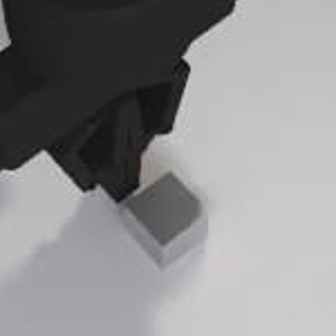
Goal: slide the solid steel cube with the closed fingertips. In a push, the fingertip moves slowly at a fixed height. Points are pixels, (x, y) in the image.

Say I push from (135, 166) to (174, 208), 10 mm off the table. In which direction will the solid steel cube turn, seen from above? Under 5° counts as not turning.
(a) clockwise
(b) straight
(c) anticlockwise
a
